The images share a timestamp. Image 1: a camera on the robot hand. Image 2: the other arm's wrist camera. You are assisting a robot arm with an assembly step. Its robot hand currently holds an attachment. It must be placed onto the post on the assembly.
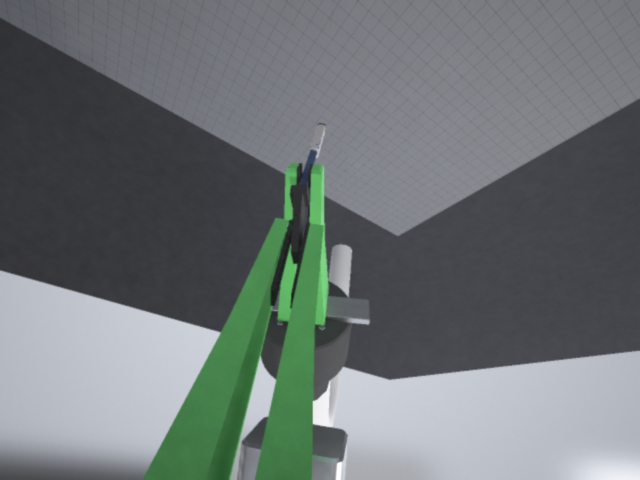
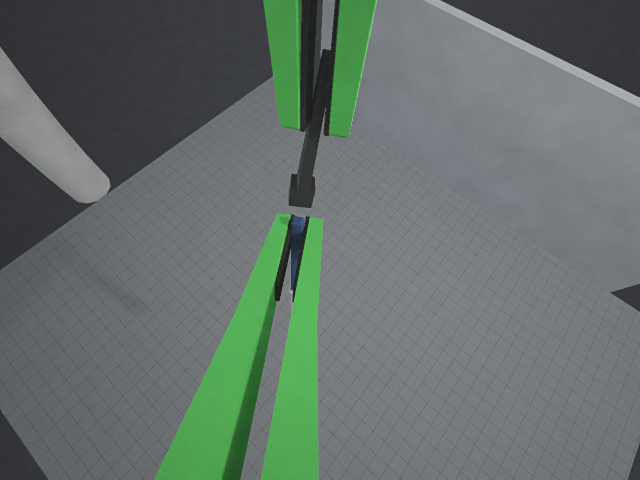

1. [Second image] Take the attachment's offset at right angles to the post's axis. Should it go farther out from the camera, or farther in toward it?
Farther in toward the camera, 3 mm.

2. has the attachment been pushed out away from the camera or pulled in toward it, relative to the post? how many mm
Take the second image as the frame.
pushed out away from the camera, 3 mm

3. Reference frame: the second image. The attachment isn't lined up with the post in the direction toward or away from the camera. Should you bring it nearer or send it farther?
Nearer

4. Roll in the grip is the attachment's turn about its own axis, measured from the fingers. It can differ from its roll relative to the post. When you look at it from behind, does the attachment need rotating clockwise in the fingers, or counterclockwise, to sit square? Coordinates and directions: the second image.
clockwise

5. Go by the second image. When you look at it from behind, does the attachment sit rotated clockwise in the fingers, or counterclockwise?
counterclockwise

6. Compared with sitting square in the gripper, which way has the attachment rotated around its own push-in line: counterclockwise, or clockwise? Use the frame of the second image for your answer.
It has rotated counterclockwise, by 13 degrees.

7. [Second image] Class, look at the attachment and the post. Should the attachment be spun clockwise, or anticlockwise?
clockwise

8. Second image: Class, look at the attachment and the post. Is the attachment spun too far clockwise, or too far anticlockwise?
anticlockwise

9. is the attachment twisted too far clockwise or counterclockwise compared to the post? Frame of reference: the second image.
counterclockwise

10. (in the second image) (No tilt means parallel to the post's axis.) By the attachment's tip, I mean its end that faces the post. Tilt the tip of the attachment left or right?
Right

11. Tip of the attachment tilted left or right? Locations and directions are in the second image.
Left
